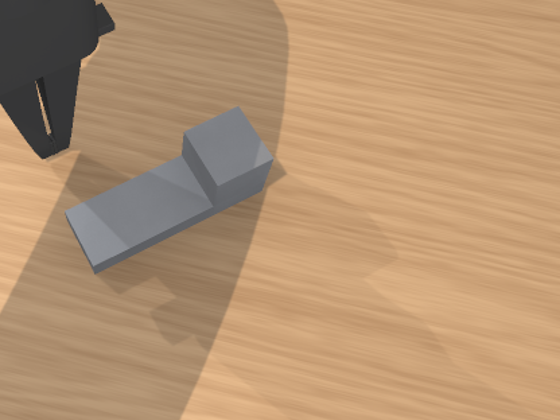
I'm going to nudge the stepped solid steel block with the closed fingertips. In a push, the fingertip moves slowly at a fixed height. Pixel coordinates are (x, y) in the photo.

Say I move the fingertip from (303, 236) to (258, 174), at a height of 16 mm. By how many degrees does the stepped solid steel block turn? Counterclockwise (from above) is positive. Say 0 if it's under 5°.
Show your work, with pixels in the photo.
In the photo, it goes mostly up.
The center of mass is at (187, 184).
The push's line passes right of the center of mass.
Pushing up, right of the center of mass, turns it counterclockwise.
Answer: 7
